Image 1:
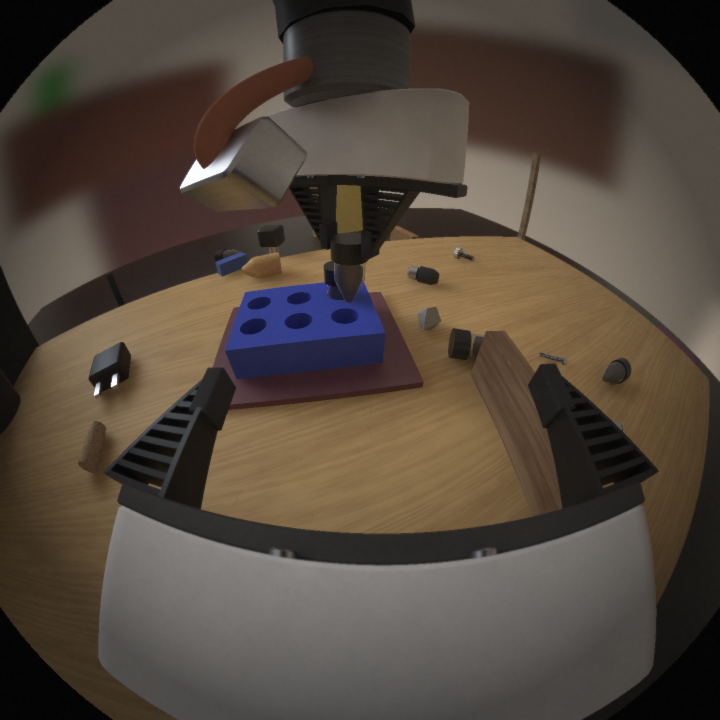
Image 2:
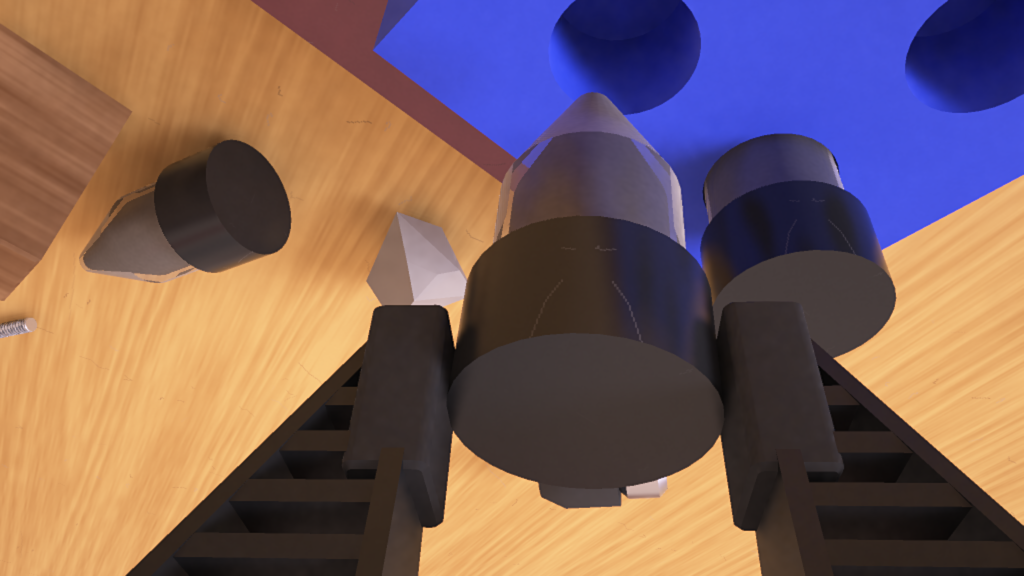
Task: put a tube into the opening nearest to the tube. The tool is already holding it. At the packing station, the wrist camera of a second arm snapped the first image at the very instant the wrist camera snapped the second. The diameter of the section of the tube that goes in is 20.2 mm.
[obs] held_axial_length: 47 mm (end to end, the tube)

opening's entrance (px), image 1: (344, 315)
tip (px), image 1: (349, 301)
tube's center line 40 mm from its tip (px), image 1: (350, 247)
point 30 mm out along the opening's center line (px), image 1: (343, 278)
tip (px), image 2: (592, 109)
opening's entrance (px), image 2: (624, 52)
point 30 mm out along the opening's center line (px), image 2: (635, 197)
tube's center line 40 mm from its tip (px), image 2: (584, 361)
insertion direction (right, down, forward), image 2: [0.05, -0.74, 0.67]
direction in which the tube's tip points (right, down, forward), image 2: [0.08, -0.73, 0.67]
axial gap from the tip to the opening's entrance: 13.5 mm
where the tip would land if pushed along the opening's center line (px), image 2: (591, 50)
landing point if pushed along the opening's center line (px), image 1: (349, 317)
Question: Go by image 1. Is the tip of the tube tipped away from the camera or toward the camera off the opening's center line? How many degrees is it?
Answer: away, 1.5 degrees
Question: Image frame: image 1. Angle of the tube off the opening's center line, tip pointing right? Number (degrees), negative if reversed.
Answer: -1.3
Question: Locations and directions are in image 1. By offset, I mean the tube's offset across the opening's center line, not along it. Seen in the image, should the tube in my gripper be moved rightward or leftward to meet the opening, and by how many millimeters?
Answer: Leftward, 3.4 mm
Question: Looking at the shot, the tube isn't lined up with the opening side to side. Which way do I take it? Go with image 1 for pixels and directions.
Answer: Left
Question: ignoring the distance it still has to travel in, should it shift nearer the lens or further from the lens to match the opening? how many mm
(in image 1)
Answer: further from the lens, 3.1 mm
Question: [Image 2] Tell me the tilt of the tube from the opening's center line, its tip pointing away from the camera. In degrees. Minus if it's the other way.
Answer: 0.5
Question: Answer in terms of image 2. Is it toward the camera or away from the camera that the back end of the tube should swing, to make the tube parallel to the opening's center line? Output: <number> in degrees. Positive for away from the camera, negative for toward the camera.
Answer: 0.5
